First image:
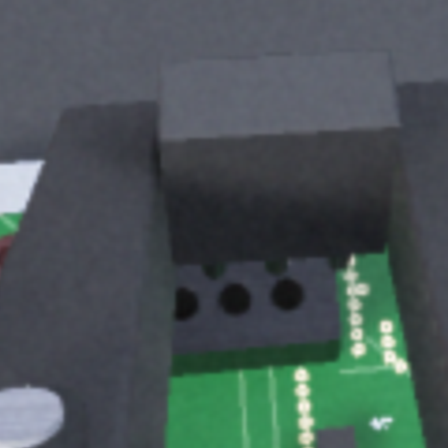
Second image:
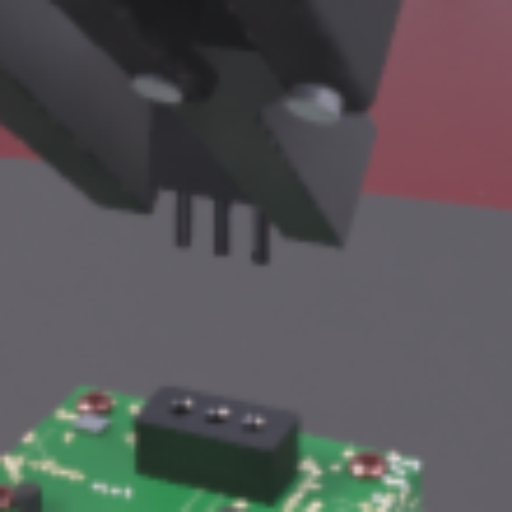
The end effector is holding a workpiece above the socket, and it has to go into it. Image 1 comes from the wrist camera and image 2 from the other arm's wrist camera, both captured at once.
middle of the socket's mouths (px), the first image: (234, 297)
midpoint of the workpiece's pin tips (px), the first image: (276, 263)
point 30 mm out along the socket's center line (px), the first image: (218, 193)
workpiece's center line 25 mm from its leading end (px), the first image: (277, 116)
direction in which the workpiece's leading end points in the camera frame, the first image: [-0.01, 0.63, 0.78]
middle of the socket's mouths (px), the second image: (216, 416)
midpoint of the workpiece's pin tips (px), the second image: (221, 253)
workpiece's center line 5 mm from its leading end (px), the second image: (222, 213)
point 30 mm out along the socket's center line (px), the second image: (205, 200)
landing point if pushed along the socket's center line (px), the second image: (229, 441)
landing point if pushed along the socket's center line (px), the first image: (282, 345)
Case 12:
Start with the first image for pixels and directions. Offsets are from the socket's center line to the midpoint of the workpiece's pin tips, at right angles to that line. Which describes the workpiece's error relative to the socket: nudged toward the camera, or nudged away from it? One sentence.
It's nudged toward the camera.
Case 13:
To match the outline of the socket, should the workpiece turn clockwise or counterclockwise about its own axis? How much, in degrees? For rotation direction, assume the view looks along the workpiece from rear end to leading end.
counterclockwise, 1°
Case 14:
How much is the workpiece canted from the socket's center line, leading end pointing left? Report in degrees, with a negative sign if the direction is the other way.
+2
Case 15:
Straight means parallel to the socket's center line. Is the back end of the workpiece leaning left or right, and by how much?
Right, 2°
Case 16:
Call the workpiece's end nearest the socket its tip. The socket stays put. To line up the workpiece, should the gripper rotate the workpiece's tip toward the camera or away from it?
Rotate the tip 6° away from the camera.
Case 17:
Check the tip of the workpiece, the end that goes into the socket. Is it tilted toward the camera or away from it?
Toward the camera
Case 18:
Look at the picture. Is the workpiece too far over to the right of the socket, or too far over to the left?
right
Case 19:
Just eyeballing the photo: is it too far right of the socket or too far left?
It's too far right.
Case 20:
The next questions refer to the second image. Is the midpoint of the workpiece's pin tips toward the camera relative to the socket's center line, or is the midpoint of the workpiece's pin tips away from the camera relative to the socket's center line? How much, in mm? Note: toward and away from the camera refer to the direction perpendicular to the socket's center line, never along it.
toward, 6.2 mm
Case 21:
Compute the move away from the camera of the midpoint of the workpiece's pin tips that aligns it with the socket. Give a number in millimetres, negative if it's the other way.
+6.2
